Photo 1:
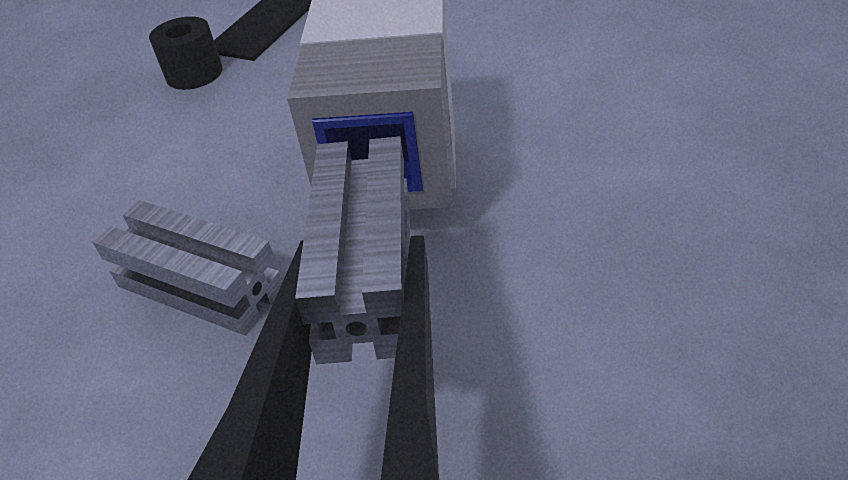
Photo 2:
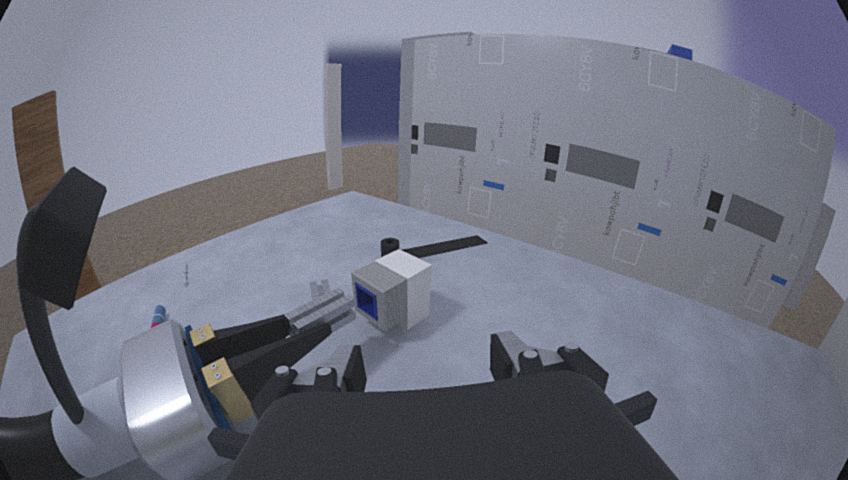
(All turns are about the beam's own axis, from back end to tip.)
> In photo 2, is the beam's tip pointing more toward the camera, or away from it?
Away

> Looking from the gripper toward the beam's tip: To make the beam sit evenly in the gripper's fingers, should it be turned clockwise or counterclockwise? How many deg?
0°

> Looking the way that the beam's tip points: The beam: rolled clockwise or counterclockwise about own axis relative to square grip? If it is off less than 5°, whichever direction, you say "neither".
neither
